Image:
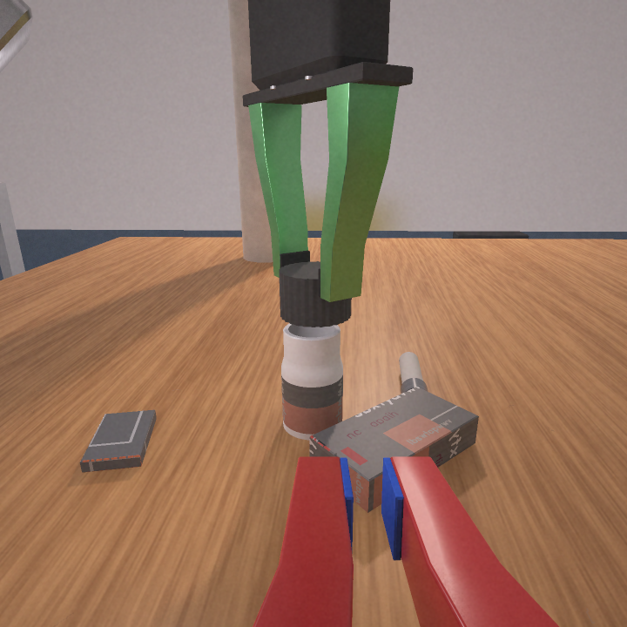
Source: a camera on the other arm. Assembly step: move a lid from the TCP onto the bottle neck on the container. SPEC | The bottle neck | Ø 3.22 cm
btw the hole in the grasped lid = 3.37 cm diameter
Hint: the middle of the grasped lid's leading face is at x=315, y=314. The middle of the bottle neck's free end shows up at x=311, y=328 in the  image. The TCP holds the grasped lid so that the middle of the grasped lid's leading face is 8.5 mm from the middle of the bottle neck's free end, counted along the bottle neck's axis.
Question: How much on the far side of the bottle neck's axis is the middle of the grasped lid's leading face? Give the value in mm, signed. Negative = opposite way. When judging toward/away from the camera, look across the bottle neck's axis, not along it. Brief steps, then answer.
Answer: Bottom at x=315, y=314, bottle neck at x=311, y=328
Gap along the axis ≈ 8.5 mm
Pushed straight on, it lands at x=315, y=328
Its miss has a component of 0.5 px closer to the camera
Scale that way ≈ 0.65 px/mm
Offset = 0.5 / 0.65 = 0.8 mm
Answer: -0.8
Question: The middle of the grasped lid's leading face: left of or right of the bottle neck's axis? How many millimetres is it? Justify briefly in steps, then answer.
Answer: Bottom at x=315, y=314, bottle neck at x=311, y=328
Gap along the axis ≈ 8.5 mm
Pushed straight on, it lands at x=315, y=328
Its miss has a component of 4.1 px right
Scale that way ≈ 1.78 px/mm
Offset = 4.1 / 1.78 = 2.3 mm
Answer: 2.3 mm right
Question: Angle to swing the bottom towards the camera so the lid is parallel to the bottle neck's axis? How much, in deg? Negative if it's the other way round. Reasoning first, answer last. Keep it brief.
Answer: Bottom at x=315, y=314
20 mm back along its center line: x=315, y=279
If it were straight, that would be at x=315, y=279
The difference has a component of 0.0 px closer to the camera
At about 0.49 px/mm, that's 0.0 / 0.49 = 0.0 mm
Its upper end leans asin(0.0 / 20) = 0° that way
Answer: 0
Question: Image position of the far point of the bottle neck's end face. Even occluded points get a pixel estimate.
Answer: x=311, y=319
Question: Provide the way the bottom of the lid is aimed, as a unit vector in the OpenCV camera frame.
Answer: [0.01, 0.94, 0.33]
